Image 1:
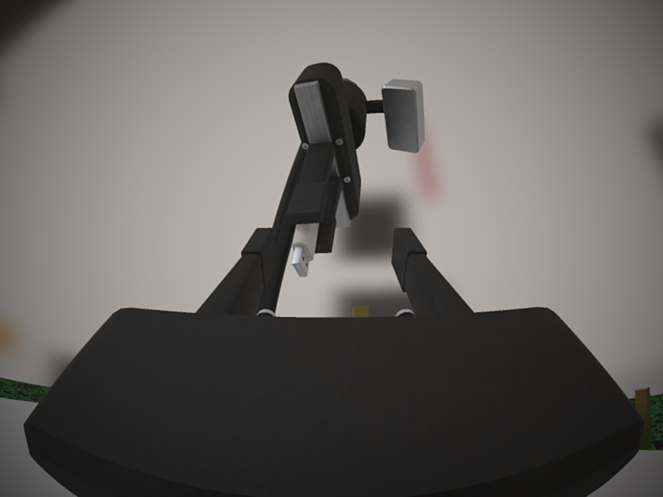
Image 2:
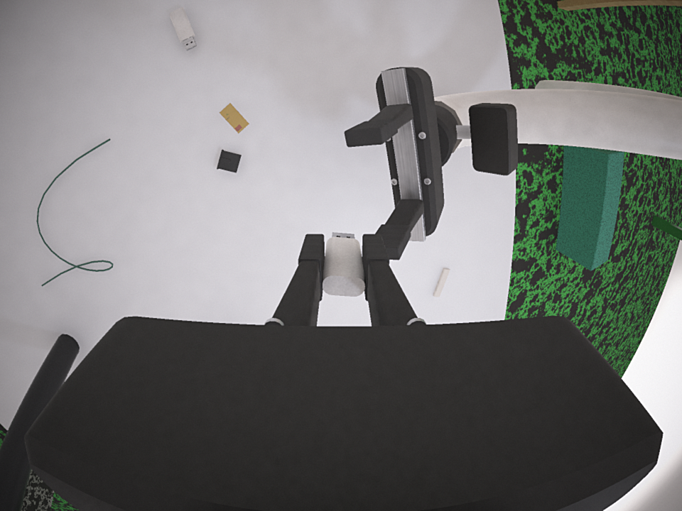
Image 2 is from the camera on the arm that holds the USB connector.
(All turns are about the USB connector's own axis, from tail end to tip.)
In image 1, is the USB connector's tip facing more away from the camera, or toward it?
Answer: Toward
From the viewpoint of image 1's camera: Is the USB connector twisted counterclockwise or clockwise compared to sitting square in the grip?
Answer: Counterclockwise
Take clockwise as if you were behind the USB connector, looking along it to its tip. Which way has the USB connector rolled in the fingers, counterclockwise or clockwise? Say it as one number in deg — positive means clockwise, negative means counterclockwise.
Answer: 5
